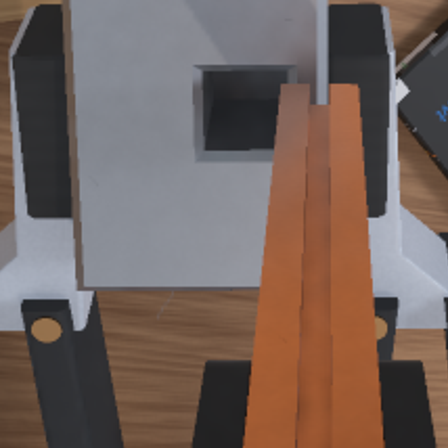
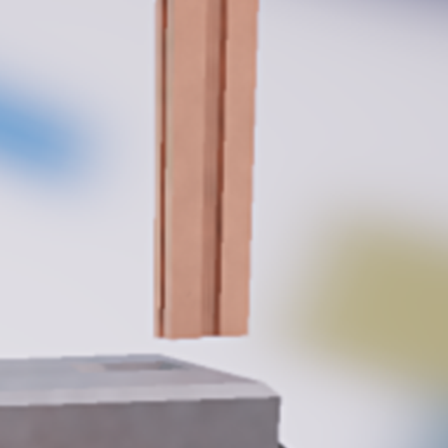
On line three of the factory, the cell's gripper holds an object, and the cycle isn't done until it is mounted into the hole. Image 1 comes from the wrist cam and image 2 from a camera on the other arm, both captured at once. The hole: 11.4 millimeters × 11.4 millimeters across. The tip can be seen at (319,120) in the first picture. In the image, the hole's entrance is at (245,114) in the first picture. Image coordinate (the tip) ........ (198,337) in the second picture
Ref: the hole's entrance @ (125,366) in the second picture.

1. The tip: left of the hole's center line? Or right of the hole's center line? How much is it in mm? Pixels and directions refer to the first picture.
right, 9.9 mm
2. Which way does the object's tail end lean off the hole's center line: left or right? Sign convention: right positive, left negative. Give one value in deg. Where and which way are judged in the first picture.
-1
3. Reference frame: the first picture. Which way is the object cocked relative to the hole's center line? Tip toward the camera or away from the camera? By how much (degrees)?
away, 1°
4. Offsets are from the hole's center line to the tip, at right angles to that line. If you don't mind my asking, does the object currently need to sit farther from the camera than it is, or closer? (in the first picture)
farther
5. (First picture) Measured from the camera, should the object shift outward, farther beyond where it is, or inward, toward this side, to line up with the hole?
Outward
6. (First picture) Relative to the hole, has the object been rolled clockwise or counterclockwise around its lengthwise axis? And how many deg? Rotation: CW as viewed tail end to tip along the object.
0°
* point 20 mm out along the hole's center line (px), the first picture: (237,178)
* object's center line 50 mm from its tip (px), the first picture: (316,320)
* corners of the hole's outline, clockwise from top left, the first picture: (201,73), (287,73), (288,153), (203,153)
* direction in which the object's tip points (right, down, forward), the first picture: [0.01, -0.23, 0.97]
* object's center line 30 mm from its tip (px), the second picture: (203,97)
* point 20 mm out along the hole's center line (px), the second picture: (129,211)
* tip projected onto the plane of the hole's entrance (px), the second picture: (197,363)
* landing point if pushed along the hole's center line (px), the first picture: (319,110)
